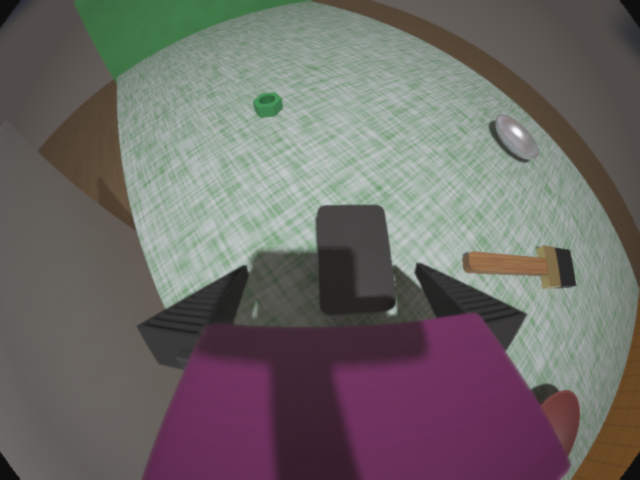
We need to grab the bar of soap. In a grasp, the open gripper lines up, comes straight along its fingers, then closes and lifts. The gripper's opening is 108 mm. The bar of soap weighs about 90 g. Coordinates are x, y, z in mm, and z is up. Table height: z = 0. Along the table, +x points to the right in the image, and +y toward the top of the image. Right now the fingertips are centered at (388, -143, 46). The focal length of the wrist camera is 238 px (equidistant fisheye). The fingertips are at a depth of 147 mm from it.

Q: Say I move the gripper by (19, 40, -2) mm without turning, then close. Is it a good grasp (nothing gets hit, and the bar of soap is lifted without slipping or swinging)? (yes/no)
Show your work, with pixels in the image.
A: Open fingertips: (282, 215) and (430, 215)
Their height above the table: 44 mm
Way in: clear.
Between the pads: nothing. They close 24 mm short of it.
Answer: no

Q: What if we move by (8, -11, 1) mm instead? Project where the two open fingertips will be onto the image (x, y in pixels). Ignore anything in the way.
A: (258, 288) and (428, 283)

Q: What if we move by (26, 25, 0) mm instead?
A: (289, 234) and (442, 233)

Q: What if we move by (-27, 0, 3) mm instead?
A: (208, 267) and (377, 267)

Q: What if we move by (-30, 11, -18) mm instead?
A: (218, 261) and (364, 261)
